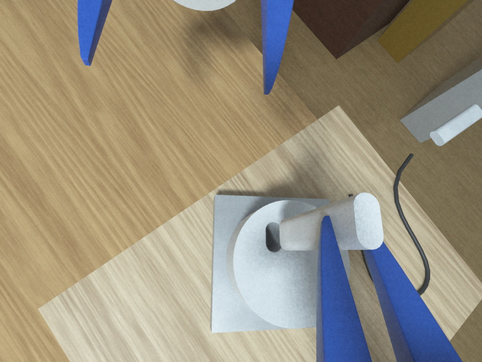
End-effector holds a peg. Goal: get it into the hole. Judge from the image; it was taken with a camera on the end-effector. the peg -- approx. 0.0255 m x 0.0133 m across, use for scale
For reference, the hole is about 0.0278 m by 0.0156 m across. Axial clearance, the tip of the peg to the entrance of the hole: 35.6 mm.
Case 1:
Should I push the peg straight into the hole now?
Yes. It's lined up and straight, so push it straight in.
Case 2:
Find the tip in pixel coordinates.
(287, 234)
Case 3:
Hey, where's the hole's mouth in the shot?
(274, 236)
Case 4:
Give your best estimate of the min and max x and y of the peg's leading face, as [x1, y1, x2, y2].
[279, 219, 295, 250]
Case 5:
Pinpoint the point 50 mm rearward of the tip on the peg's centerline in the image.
(314, 229)
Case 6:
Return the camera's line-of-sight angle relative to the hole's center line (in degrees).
18 deg
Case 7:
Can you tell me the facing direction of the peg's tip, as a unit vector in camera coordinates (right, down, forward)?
[-0.19, 0.25, 0.95]
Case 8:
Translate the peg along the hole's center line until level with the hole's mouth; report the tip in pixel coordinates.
(274, 236)
